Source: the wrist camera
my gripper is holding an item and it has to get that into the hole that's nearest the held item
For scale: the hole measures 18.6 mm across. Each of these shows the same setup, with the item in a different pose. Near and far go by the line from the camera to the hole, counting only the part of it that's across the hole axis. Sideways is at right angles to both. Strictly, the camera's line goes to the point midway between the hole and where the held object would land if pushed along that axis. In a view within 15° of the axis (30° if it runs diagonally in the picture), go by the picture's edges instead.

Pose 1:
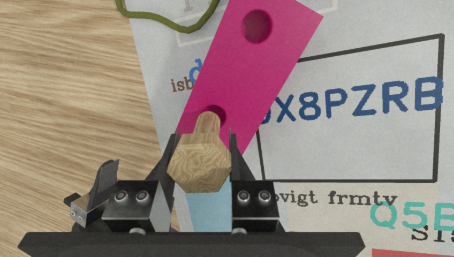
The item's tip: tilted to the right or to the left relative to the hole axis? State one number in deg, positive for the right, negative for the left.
0
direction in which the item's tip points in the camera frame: [0.00, -0.42, 0.91]

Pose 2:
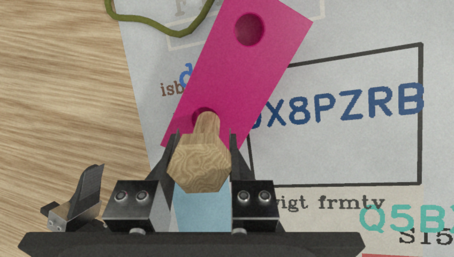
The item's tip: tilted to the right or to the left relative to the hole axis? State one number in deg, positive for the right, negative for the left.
+3
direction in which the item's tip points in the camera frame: [0.00, -0.42, 0.91]

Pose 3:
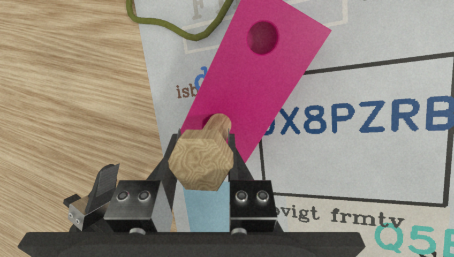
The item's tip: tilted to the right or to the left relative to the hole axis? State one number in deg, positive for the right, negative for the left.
+6
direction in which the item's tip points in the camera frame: [0.15, -0.36, 0.92]

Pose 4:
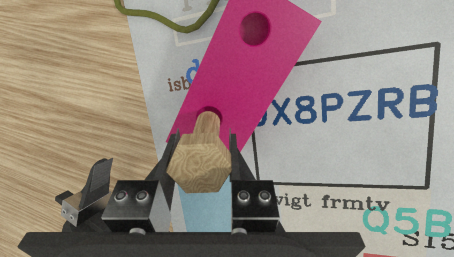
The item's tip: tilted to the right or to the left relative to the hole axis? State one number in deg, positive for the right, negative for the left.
0
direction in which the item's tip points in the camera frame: [0.00, -0.42, 0.91]

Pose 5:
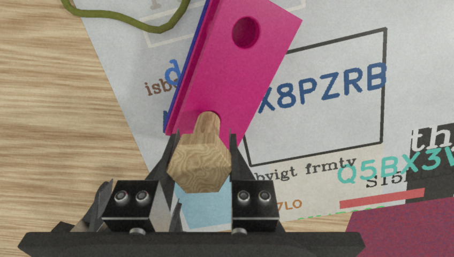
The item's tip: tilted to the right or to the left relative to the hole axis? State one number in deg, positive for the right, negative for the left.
+13
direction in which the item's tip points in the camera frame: [0.00, -0.42, 0.91]

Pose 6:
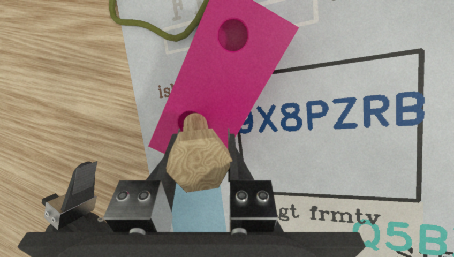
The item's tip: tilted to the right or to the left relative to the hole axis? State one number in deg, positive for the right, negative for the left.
-11
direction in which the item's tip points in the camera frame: [-0.17, -0.37, 0.92]

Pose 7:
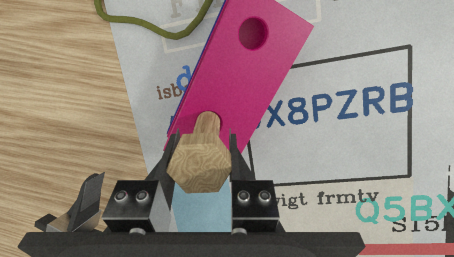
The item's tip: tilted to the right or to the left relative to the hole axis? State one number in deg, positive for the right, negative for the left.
+8
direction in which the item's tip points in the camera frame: [0.00, -0.42, 0.91]

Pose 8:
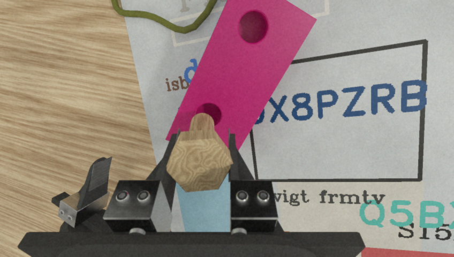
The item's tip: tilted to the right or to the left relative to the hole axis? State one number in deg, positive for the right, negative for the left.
-2
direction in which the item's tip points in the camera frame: [-0.08, -0.37, 0.93]
